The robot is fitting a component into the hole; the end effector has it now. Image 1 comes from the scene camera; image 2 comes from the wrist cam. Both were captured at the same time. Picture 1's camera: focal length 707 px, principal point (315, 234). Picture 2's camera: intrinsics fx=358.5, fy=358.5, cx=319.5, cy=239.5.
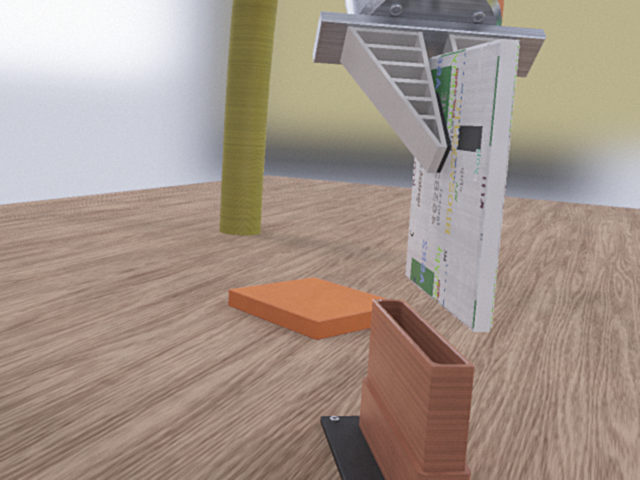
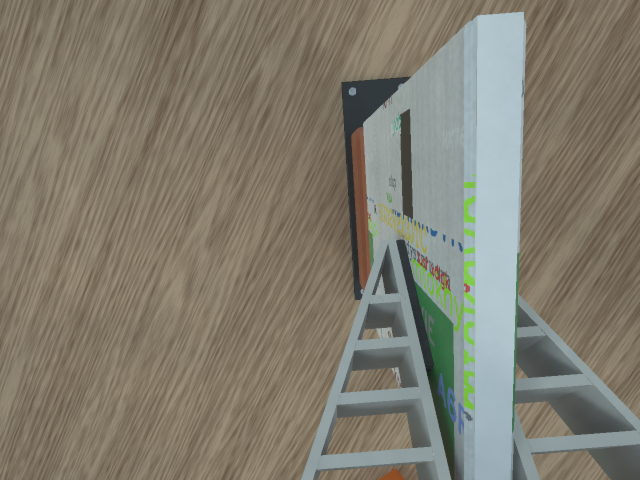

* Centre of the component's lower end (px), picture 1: (442, 301)
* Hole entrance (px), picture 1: (416, 327)
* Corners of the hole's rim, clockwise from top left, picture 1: (376, 299), (401, 300), (468, 364), (436, 364)
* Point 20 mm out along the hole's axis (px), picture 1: (420, 275)
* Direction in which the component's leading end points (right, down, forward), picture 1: [-0.06, 0.99, 0.16]
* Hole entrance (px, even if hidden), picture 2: (393, 226)
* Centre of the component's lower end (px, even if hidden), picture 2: (377, 226)
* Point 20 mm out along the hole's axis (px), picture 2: (405, 235)
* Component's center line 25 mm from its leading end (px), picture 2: (391, 239)
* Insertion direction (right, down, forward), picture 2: [-0.02, -0.19, 0.98]
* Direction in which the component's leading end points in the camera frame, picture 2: [-0.02, -0.19, 0.98]
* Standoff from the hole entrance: 11.0 mm
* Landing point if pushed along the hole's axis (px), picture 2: (372, 222)
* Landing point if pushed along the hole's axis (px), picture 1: (439, 329)

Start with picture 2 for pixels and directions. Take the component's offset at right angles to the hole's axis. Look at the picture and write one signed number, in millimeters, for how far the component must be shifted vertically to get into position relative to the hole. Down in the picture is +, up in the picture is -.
+1.8 mm

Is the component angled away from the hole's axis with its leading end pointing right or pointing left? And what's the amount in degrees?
0°

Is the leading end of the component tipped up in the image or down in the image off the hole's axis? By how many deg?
0°
